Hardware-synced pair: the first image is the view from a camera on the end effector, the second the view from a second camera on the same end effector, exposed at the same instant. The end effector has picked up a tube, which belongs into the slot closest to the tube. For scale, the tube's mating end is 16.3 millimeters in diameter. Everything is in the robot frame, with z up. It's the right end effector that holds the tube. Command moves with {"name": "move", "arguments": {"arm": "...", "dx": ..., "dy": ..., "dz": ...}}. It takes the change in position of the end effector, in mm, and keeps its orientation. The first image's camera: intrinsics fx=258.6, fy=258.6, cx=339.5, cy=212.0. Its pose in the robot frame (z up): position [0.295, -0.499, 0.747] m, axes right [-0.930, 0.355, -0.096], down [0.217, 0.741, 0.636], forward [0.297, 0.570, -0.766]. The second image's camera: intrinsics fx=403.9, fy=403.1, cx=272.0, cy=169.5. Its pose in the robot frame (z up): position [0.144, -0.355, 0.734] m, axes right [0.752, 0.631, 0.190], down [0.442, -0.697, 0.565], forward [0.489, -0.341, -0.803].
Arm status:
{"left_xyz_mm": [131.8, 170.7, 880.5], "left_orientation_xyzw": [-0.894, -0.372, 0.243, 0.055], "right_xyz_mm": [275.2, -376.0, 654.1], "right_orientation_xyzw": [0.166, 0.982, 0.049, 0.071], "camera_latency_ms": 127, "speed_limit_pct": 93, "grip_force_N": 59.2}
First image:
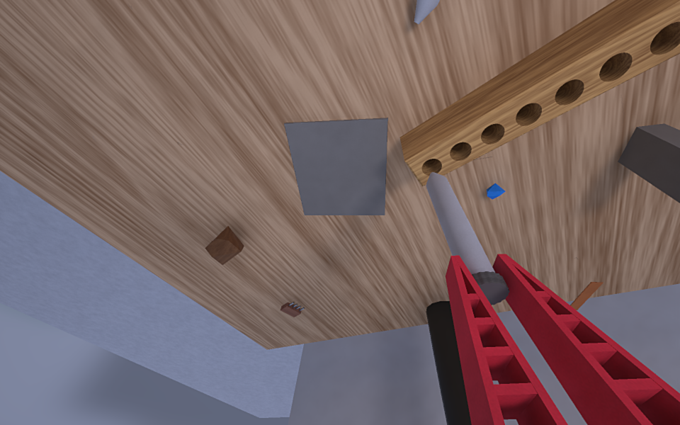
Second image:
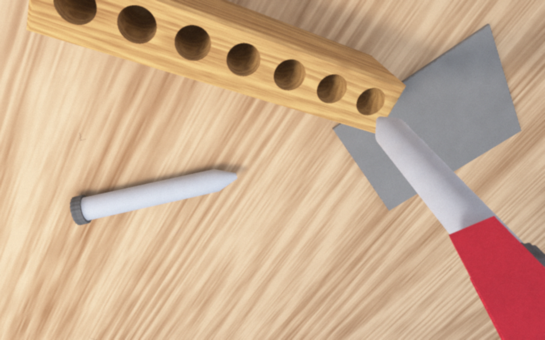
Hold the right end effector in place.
{"name": "move", "arguments": {"arm": "right", "dx": 0.0, "dy": 0.0, "dz": 0.0}}
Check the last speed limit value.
93%
